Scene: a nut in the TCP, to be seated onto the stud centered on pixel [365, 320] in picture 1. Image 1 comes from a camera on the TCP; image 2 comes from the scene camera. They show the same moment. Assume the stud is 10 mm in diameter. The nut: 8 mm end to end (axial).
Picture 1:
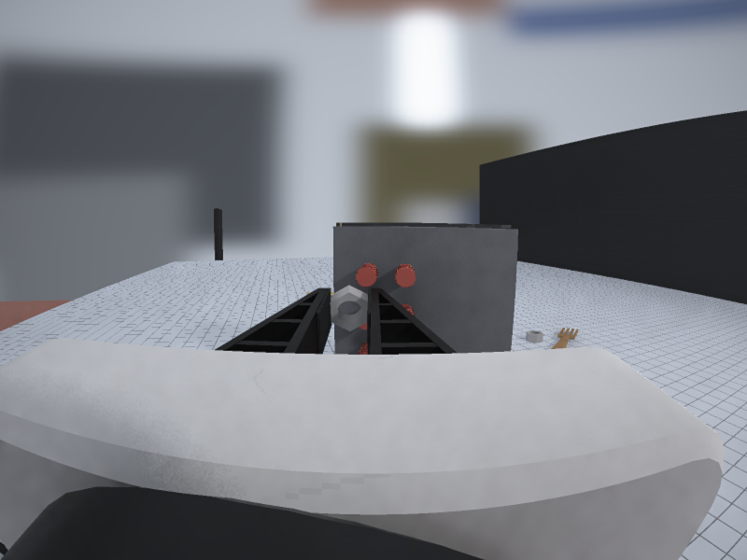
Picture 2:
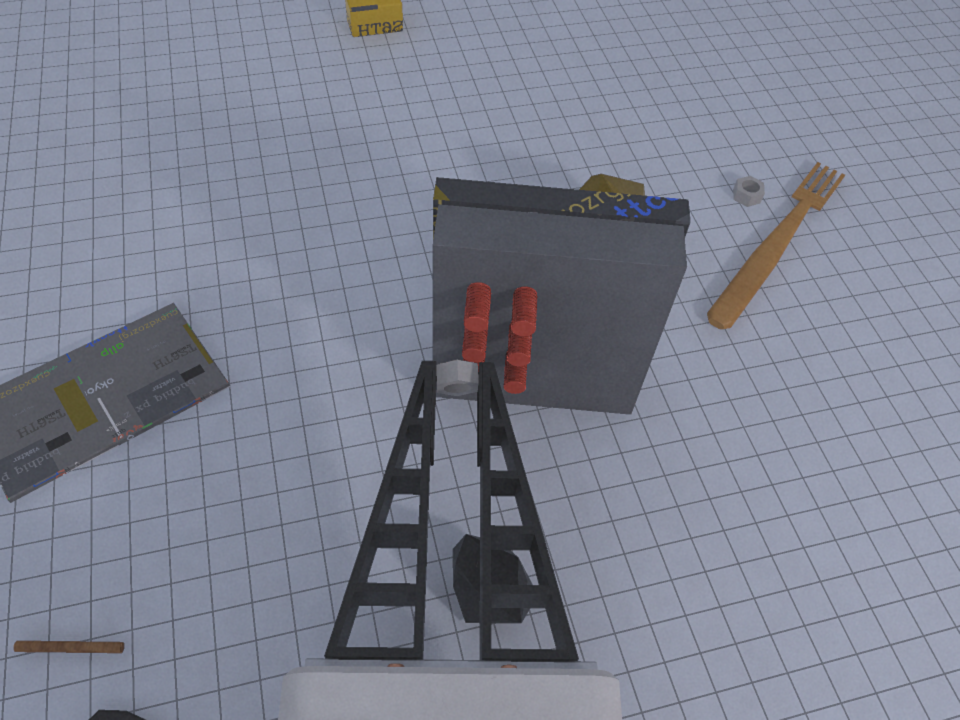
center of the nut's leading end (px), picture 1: (349, 304)
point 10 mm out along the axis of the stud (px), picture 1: (363, 325)
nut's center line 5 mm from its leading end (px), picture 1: (349, 308)
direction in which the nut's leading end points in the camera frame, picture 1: [-0.06, -0.36, 0.93]
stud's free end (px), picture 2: (473, 356)
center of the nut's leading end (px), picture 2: (456, 368)
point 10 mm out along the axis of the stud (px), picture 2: (471, 376)
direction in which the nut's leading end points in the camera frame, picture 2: [-0.05, -0.93, 0.37]
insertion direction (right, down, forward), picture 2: [0.08, -0.82, 0.57]
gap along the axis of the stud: 14.2 mm
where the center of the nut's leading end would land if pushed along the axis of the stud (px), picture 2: (460, 339)
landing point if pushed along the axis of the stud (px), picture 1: (353, 298)
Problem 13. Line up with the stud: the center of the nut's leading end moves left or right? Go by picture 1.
right
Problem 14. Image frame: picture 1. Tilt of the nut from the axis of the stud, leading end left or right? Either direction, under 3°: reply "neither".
left
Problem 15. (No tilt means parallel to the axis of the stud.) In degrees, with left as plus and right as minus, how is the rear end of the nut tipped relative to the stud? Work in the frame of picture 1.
-8°
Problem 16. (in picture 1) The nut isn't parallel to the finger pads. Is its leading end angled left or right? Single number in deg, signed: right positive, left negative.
-3
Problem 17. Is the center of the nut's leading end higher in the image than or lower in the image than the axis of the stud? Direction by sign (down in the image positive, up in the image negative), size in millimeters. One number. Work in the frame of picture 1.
-11.0
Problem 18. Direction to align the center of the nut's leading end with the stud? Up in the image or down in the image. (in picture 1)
down
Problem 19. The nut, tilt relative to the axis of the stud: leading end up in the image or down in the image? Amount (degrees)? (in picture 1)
13° up
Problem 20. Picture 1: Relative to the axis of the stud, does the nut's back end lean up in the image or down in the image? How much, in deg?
13° down
